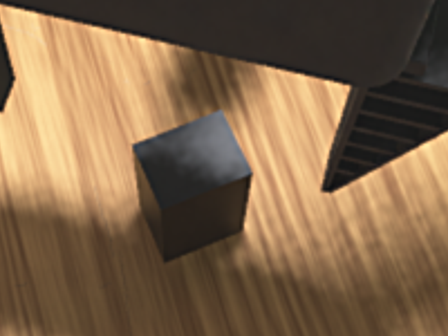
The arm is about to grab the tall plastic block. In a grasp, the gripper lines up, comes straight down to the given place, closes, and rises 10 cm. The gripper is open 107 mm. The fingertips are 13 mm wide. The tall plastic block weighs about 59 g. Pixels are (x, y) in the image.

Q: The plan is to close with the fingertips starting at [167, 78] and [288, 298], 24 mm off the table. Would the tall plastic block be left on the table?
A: No.
